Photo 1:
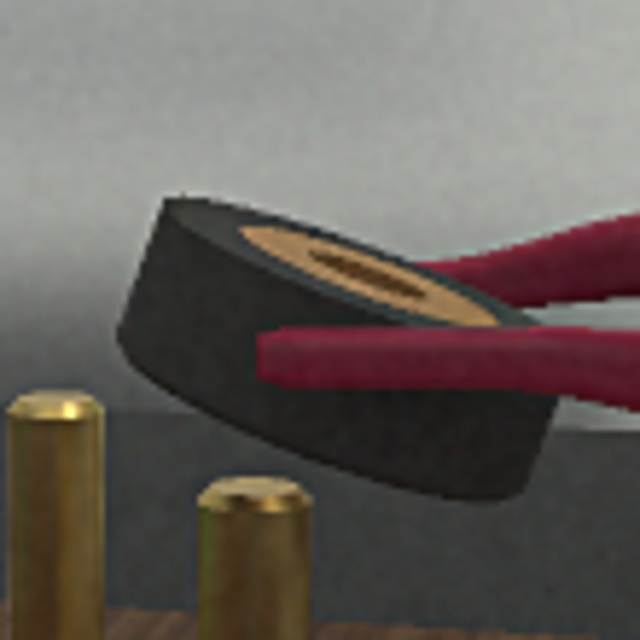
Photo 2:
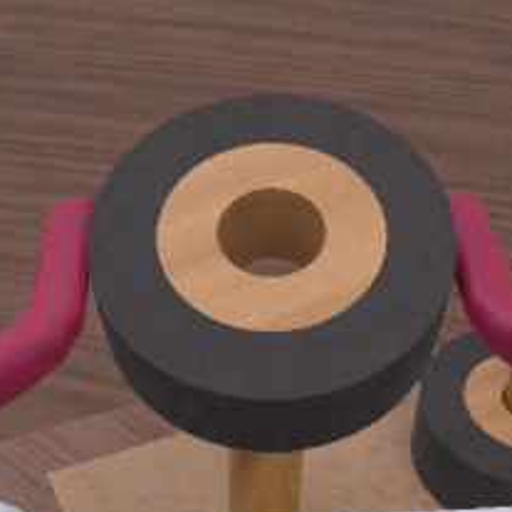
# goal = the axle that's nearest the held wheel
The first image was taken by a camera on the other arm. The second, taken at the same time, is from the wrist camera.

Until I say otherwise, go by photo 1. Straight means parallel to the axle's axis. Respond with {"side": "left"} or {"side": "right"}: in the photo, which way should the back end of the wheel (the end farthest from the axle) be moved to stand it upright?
{"side": "left"}
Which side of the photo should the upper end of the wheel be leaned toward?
The left.
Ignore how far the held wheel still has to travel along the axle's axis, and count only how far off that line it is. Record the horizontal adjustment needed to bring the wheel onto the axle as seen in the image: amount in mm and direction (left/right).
5 mm left
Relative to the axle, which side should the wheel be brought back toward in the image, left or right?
Left
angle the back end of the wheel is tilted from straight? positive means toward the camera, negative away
+2°
